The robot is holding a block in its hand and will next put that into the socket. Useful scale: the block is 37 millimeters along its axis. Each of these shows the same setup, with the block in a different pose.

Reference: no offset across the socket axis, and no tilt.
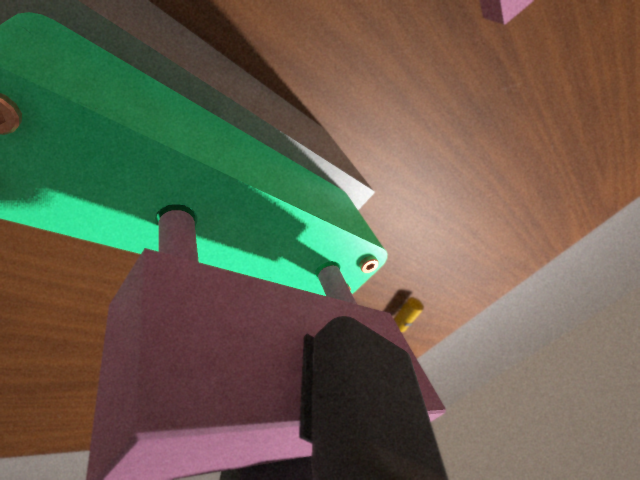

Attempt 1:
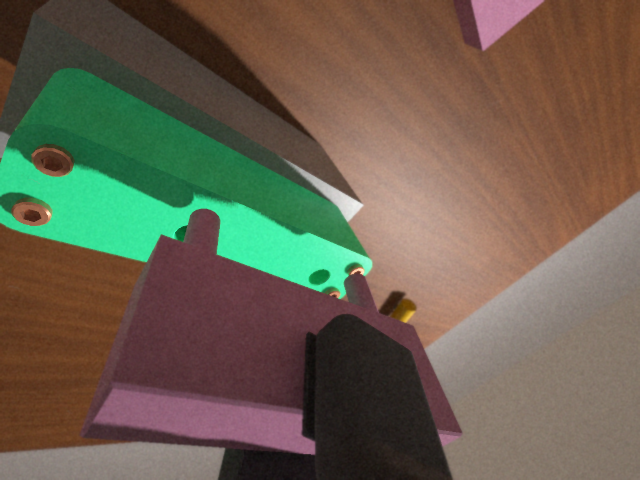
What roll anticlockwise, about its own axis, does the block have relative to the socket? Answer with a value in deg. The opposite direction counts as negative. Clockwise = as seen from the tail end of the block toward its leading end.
4

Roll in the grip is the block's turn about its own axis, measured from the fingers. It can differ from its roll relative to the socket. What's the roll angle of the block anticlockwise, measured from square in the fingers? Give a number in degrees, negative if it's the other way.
4

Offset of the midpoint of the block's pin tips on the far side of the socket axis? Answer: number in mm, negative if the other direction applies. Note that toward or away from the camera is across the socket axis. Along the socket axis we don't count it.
-7

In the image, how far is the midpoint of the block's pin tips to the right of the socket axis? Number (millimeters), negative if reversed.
6

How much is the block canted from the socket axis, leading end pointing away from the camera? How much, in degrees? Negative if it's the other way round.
6

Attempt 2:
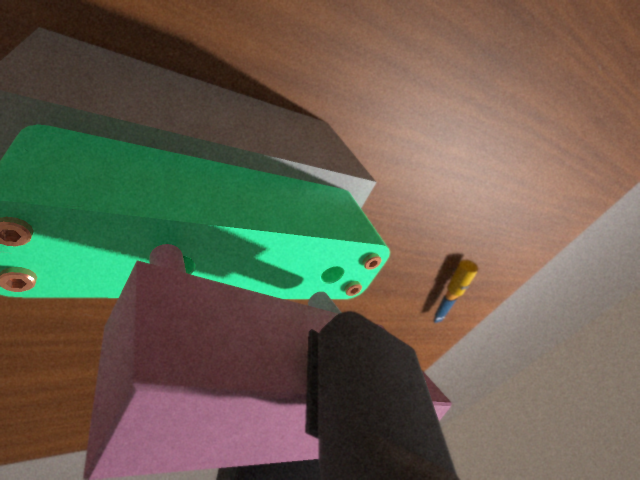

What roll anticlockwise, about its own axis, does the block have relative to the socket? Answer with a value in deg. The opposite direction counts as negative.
-15

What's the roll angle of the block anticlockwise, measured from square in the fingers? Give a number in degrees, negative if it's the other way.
2

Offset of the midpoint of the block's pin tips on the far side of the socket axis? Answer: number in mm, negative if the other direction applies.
-2

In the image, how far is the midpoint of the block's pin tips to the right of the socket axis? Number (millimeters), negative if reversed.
-3

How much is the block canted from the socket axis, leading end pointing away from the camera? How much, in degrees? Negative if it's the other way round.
14

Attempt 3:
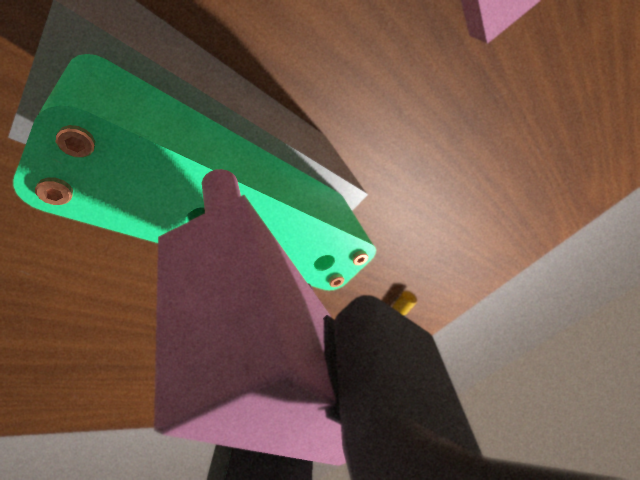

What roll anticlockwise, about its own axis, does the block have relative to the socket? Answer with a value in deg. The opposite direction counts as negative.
-29

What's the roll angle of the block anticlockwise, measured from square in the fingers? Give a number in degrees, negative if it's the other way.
-29

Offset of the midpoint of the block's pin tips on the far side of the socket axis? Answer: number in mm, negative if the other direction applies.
-11

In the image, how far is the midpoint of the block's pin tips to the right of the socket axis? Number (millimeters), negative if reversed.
-1

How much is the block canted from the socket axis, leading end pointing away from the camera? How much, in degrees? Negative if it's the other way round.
-1

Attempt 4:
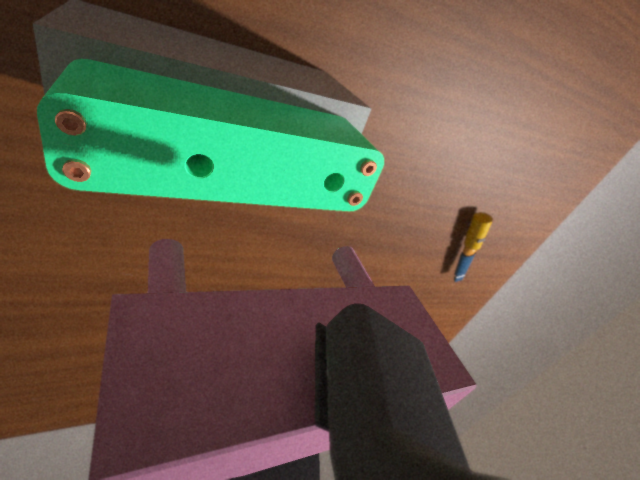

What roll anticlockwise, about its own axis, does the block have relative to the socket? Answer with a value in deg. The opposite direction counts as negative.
-2

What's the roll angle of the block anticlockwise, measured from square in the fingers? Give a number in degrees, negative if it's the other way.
20

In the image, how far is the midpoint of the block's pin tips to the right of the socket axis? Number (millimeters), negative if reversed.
-8

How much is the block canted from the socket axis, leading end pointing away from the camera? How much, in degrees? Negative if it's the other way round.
-2
